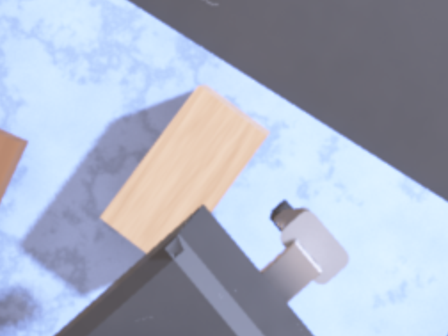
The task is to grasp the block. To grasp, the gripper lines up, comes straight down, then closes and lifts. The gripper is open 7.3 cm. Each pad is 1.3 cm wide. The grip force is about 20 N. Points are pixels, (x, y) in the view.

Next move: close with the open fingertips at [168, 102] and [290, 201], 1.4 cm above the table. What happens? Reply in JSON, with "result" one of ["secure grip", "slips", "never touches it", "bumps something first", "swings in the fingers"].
{"result": "secure grip"}
